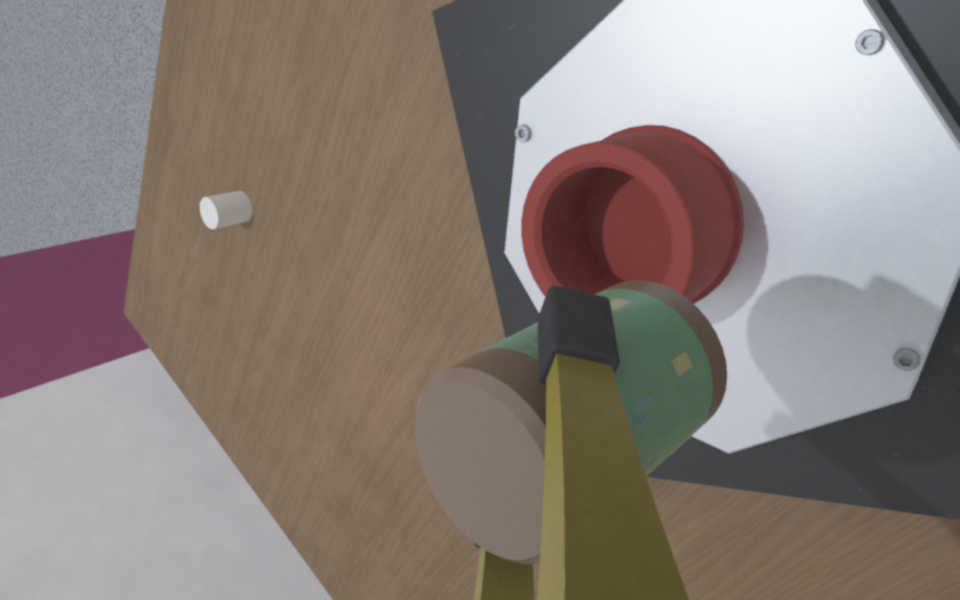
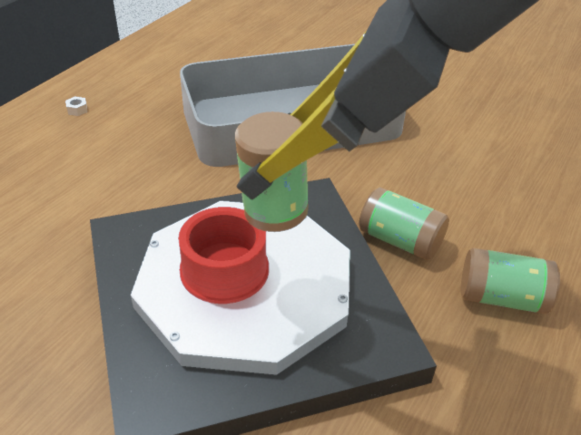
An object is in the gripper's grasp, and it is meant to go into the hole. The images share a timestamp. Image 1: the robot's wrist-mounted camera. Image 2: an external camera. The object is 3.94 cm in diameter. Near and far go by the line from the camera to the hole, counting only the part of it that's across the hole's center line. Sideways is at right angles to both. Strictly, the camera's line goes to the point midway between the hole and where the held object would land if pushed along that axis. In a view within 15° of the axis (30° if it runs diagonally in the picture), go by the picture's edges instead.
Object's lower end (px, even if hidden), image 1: (653, 355)
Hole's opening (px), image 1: (599, 242)
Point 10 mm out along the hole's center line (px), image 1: (581, 249)
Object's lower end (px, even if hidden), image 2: (276, 212)
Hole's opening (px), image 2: (222, 234)
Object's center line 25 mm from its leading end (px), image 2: (274, 181)
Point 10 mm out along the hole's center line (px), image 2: (221, 223)
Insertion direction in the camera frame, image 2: [-0.03, 0.74, 0.67]
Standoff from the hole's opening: 34 mm
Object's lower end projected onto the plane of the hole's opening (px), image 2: (275, 250)
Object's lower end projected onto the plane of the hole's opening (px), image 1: (707, 314)
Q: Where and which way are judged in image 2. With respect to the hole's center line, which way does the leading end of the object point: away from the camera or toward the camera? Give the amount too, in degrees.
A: 1.2° away
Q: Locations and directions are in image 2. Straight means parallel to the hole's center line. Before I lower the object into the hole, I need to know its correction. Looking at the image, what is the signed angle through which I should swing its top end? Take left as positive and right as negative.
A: -4.0°
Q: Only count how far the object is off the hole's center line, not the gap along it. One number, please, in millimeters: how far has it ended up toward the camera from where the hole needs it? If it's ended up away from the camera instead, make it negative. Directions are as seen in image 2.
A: +16 mm
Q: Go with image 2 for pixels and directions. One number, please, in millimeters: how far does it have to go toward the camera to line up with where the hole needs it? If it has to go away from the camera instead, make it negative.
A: -16 mm
